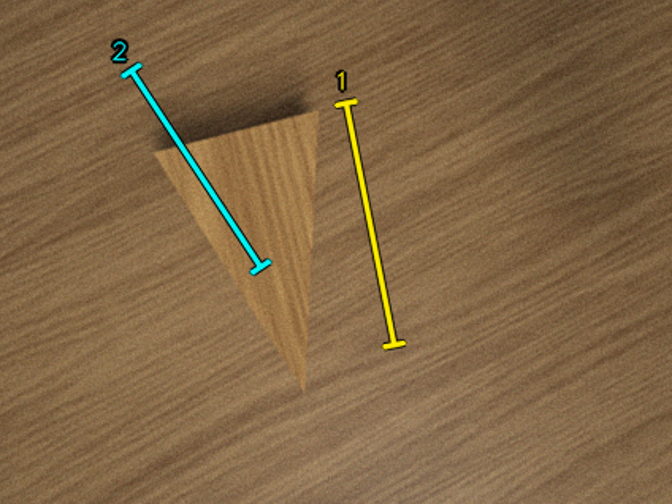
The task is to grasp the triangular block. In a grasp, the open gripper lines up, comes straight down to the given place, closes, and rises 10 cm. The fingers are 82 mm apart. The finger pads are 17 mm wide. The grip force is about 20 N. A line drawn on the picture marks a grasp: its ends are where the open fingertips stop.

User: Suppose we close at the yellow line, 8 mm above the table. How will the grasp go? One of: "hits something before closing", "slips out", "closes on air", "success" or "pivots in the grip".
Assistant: closes on air
